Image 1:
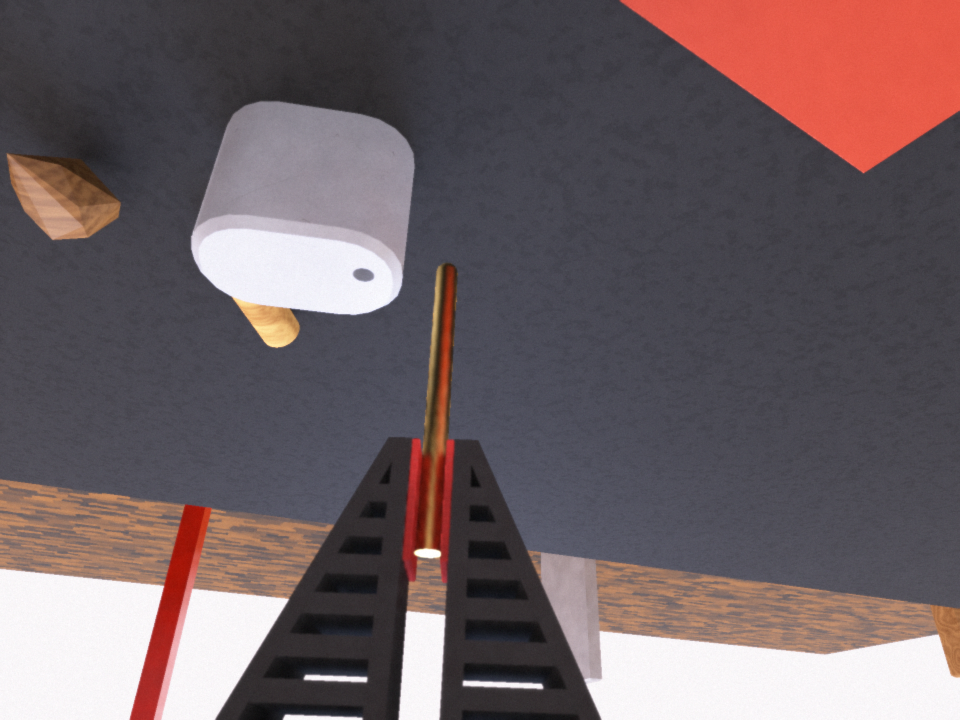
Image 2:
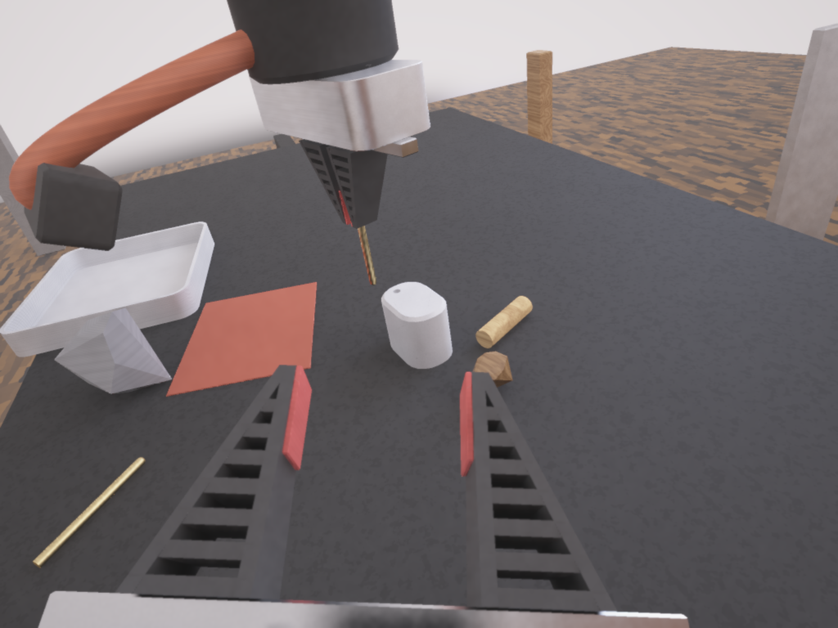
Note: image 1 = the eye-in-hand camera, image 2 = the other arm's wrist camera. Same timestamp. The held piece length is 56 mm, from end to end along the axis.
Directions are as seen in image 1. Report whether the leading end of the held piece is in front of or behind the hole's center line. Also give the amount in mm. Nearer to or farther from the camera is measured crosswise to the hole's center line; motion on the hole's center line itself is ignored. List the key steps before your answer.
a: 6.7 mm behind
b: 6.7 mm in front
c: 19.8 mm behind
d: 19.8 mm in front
Image 1: tip at (447, 265), hole at (363, 275)
Image 2: tip at (373, 284), hole at (396, 291)
Let g be the gap along the axis, d the offset away from image 1's camera, and s the offset to the right in image 1
s ≈ 16.1 mm
In image 1 it looks -4.5 mm out along the axis: 0.8 g + 0.6 d - 0.04 s = -4.5
In image 2 it looks -12.5 mm across the axis (right is positive): 0.91 d - 0.4 s = -12.5
Solving: g = 0.2 mm, d = -6.7 mm
So: b

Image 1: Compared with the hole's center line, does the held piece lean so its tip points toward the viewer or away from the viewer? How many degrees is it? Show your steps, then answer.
If it were straight, the held piece would be seen about 51° from end-on
It's seen about 51° from end-on
Its tail end leans 51 - 51 = 0°
So: 0 degrees

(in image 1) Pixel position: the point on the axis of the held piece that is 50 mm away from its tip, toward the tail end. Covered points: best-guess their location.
(430, 515)

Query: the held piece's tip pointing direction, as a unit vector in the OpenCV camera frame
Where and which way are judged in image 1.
[0.03, -0.85, 0.52]

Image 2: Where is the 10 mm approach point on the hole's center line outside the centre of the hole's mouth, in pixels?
(393, 275)

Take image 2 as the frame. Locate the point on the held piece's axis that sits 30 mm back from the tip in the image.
(363, 237)

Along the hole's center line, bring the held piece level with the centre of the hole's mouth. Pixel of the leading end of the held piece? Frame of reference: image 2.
(373, 284)

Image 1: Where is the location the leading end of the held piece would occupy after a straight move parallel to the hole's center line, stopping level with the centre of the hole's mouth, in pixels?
(447, 264)

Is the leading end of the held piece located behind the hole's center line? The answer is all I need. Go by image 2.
yes

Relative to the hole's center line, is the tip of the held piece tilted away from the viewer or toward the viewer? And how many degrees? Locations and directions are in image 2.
0 degrees
